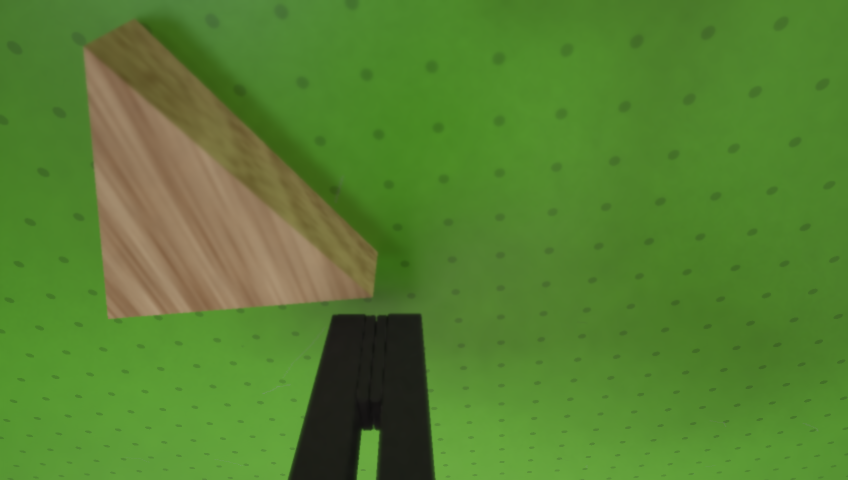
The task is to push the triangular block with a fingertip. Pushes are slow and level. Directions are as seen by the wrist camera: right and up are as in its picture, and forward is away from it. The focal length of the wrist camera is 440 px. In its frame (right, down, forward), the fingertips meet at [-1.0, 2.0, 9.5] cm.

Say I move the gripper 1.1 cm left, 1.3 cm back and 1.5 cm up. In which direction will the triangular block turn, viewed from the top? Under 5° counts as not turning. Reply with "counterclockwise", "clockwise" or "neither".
counterclockwise

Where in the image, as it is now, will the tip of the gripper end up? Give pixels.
[314, 265]
